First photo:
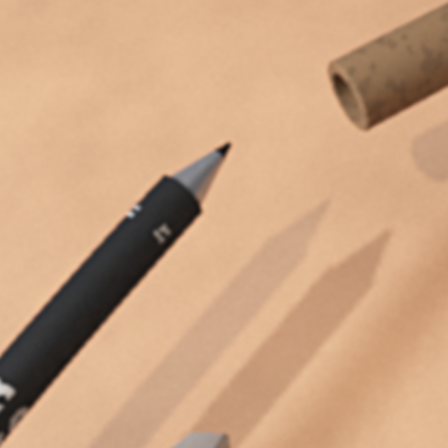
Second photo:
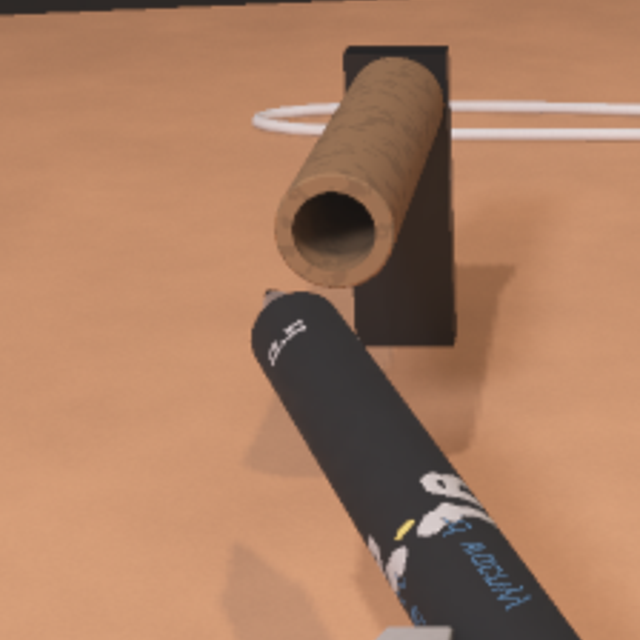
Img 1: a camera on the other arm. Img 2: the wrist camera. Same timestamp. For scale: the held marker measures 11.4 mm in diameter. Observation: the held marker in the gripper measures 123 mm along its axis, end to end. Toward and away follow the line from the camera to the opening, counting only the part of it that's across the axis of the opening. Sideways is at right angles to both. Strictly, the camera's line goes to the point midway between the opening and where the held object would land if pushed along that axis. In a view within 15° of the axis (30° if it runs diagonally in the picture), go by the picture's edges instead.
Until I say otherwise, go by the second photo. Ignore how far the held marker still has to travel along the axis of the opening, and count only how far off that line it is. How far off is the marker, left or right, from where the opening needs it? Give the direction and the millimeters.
3.9 mm left
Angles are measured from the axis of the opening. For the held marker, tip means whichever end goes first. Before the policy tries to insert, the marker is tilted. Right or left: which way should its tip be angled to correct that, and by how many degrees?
Right, 20.0 degrees
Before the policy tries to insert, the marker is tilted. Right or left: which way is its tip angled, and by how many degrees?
Left, 20.0 degrees
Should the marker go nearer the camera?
Yes
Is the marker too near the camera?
No
